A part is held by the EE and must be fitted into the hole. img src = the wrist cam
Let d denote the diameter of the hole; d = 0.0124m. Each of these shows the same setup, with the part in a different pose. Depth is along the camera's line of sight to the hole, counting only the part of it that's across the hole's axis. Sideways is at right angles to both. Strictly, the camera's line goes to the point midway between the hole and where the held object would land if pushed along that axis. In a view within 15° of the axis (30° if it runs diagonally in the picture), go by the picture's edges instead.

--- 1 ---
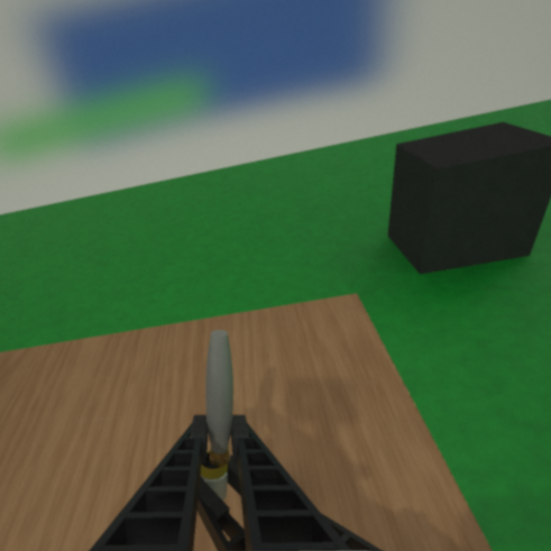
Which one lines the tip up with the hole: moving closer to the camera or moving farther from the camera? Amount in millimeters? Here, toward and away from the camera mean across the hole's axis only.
closer, 0.4 mm
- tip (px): (219, 459)
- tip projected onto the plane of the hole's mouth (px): (219, 459)

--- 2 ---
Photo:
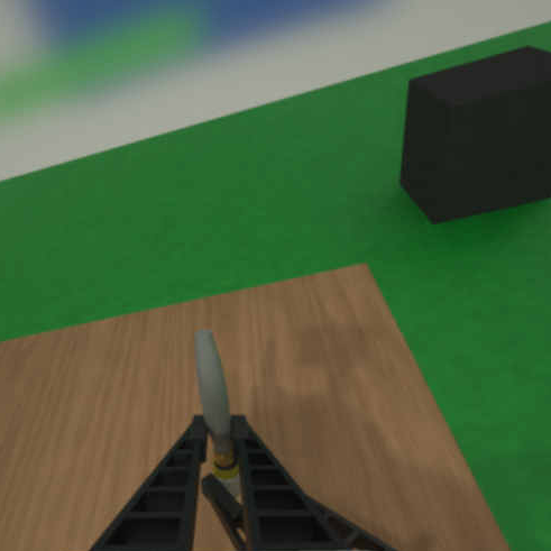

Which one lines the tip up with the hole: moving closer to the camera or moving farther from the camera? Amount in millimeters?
farther, 5.0 mm
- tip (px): (225, 459)
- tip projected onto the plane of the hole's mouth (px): (225, 468)

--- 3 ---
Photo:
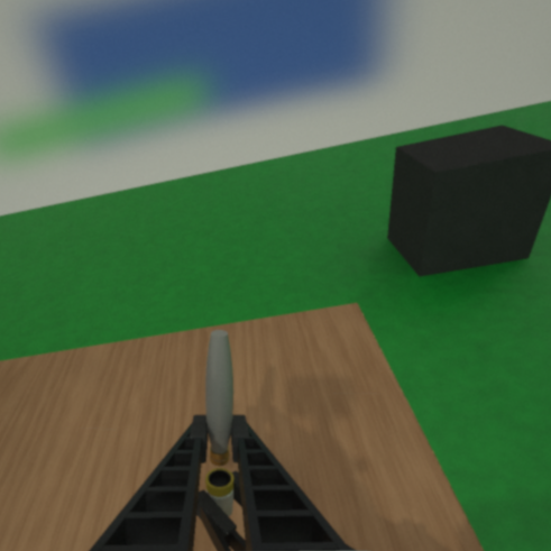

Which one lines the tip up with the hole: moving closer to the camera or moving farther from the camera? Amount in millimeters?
0.0 mm
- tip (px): (219, 459)
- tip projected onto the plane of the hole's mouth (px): (219, 478)

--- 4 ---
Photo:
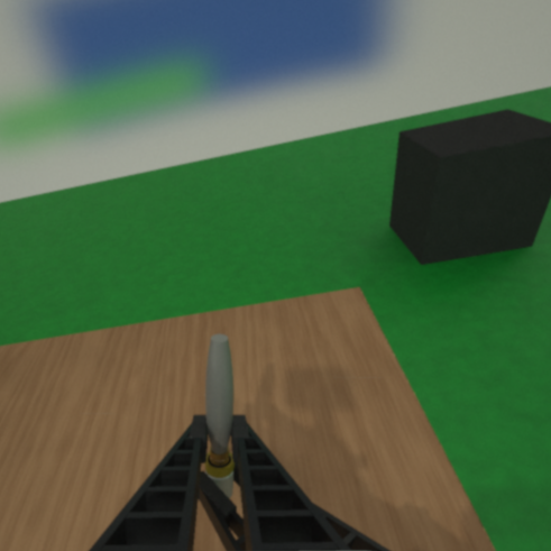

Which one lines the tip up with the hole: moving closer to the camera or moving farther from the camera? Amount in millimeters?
0.0 mm
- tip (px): (219, 458)
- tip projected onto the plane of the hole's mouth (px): (219, 459)

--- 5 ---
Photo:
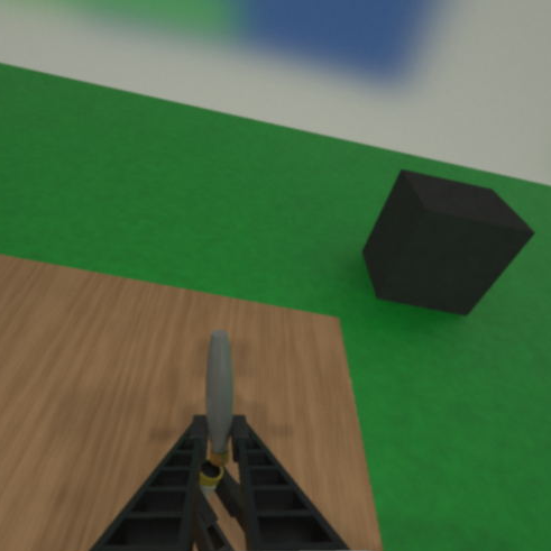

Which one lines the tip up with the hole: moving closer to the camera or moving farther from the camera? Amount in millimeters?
farther, 4.9 mm
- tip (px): (219, 459)
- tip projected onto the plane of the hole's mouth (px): (210, 476)

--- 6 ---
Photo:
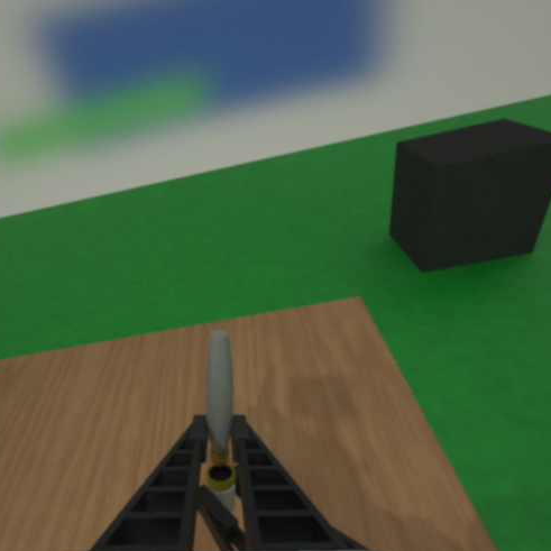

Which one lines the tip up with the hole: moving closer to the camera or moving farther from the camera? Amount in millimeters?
closer, 4.0 mm
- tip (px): (219, 459)
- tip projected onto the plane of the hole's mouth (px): (219, 467)

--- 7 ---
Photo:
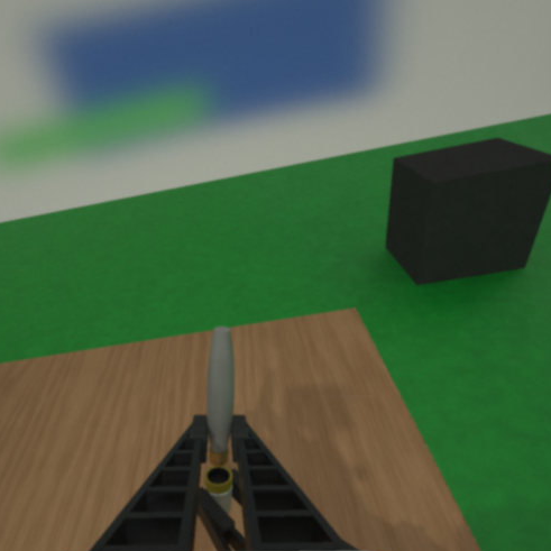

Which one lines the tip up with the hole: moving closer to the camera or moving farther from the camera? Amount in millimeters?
farther, 2.5 mm
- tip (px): (218, 460)
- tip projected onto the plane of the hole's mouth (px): (218, 478)

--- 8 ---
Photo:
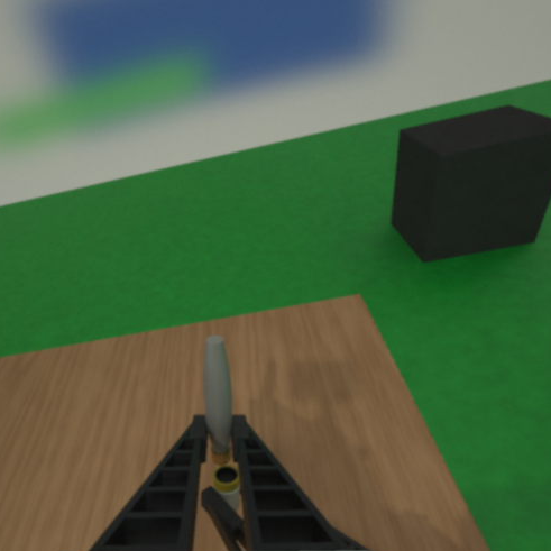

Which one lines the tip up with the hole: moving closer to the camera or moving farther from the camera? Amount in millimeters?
farther, 3.7 mm
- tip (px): (221, 458)
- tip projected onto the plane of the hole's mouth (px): (221, 479)
